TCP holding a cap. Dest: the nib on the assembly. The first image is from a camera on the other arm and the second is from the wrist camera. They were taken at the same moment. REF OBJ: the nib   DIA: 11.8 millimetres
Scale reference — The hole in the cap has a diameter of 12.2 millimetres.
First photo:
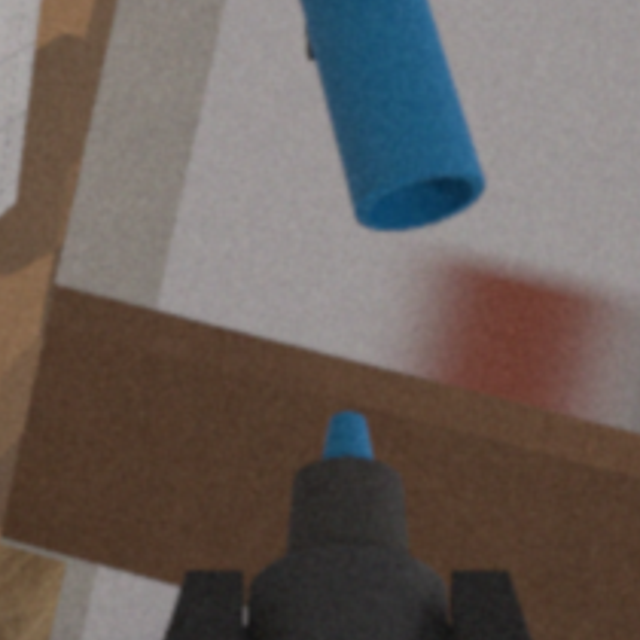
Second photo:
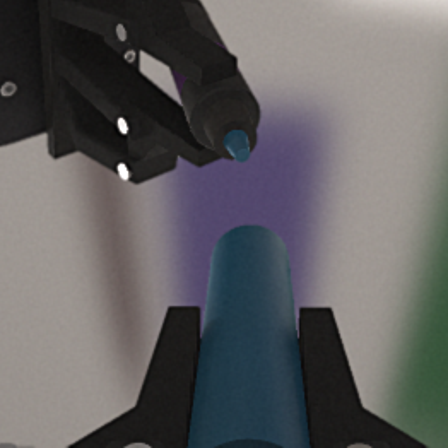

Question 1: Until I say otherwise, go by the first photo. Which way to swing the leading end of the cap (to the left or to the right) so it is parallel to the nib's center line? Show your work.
Leading end at [421, 203]
20 mm back along its center line: [378, 53]
If it were straight, that would be at [414, 77]
The difference has a component of 35.7 px to the left
At about 8.26 px/mm, that's 35.7 / 8.26 = 4.3 mm
Its rear end leans asin(4.3 / 20) = 12° that way, so its leading end points to the right
Answer: Left
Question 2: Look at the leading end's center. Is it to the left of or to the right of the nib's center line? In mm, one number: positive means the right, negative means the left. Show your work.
Leading end at [421, 203], nib at [347, 421]
Gap along the axis ≈ 24.7 mm
Pushed straight on, it lands at [432, 399]
Its miss has a component of 85.1 px to the right
Scale that way ≈ 10.14 px/mm
Offset = 85.1 / 10.14 = 8.4 mm
Answer: +8.4
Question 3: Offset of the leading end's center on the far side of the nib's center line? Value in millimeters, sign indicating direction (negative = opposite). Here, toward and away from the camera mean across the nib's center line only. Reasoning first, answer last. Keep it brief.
The first photo: leading end at [421, 203], nib at [347, 421]
The second photo: leading end at [250, 260], nib at [242, 155]
Let g be the gap along the axis, d the offset away from the first photo's camera, and s the offset to the right in the first photo
s ≈ 8.4 mm
In the first photo it looks 23.5 mm out along the axis: 0.87 g - 0.5 d + 0.02 s = 23.5
In the second photo it looks -7.1 mm across the axis (right is positive): 0.9 d - 0.44 s = -7.1
Solving: g = 24.6 mm, d = -3.8 mm
Answer: -3.8
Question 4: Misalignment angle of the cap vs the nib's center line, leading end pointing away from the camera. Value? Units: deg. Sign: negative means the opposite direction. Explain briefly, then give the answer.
Leading end at [421, 203]
20 mm back along its center line: [378, 53]
If it were straight, that would be at [414, 77]
The difference has a component of 31.8 px nearer to the camera
At about 5.93 px/mm, that's 31.8 / 5.93 = 5.4 mm
Its rear end leans asin(5.4 / 20) = 16° that way, so its leading end points further from the camera
Answer: +16
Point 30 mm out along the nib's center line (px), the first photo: [347, 190]
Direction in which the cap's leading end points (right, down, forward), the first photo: [0.23, 0.85, -0.48]
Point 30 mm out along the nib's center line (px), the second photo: [281, 241]
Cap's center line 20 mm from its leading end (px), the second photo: [249, 317]
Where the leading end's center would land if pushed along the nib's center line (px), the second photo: [223, 188]
